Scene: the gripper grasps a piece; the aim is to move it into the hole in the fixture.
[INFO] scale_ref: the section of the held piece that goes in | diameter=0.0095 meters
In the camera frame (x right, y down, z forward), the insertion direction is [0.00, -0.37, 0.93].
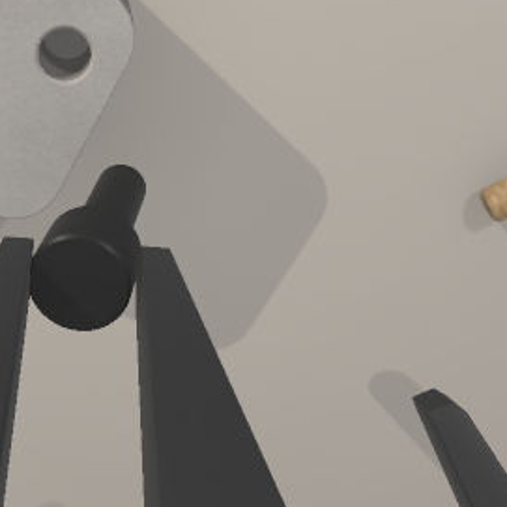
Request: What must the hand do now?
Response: Swing the piece's back end 10 degrees to the right, pivoting on its leading end. Shift the piece 11.4 mm to the left and 22.5 mm nearer to the camera. Then slide it straight in.
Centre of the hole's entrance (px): (64, 55)
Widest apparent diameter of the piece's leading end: 50 px
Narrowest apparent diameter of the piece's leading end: 46 px
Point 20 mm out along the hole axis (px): (61, 79)
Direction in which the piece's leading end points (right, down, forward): [0.17, -0.35, 0.92]
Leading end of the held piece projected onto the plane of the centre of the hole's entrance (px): (119, 165)
